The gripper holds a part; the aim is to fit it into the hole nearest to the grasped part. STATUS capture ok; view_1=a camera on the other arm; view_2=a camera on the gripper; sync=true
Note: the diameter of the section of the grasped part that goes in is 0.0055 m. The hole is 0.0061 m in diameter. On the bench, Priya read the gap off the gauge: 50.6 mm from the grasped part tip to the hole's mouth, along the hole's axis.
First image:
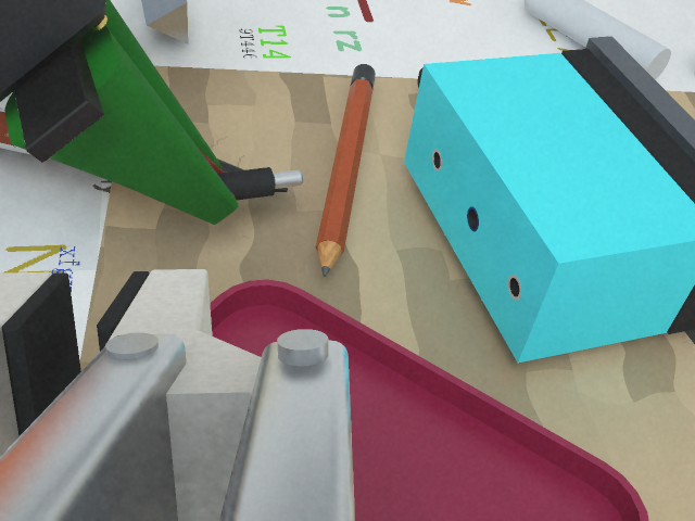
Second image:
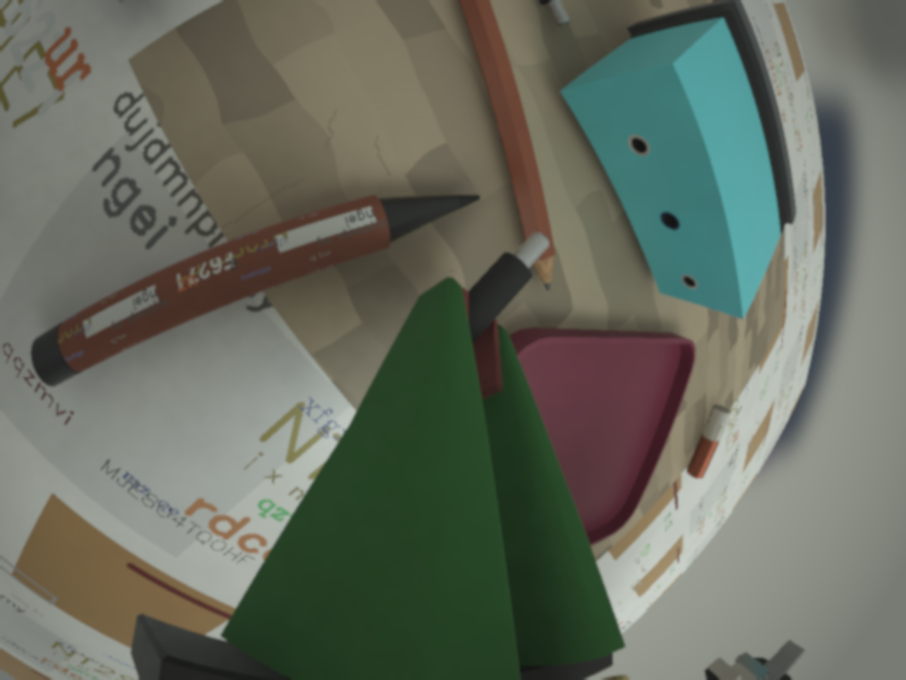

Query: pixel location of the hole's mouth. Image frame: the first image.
[437, 160]
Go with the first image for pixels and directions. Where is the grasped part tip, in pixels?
[301, 177]
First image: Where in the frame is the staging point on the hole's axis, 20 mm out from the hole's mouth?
[385, 166]
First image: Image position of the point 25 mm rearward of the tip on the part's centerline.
[231, 186]
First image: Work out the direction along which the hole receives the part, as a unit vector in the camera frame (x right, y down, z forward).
[0.95, -0.14, 0.29]
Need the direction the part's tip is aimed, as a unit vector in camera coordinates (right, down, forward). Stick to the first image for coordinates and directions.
[0.94, -0.15, 0.29]
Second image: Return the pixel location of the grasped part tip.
[542, 237]
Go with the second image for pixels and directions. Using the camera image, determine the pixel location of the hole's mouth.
[639, 145]
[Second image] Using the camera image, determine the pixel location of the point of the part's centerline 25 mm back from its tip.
[482, 304]
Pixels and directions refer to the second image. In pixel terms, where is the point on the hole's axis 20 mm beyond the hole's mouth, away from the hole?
[609, 178]
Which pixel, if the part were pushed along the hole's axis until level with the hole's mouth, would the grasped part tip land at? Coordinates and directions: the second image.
[631, 140]
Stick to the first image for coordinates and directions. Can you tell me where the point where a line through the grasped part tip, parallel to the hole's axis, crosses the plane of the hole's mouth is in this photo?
[433, 161]
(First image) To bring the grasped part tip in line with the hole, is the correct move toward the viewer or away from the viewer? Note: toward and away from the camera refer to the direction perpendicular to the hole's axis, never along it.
toward
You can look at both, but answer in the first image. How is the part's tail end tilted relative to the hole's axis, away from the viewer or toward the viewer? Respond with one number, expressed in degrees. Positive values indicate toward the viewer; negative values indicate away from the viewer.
0
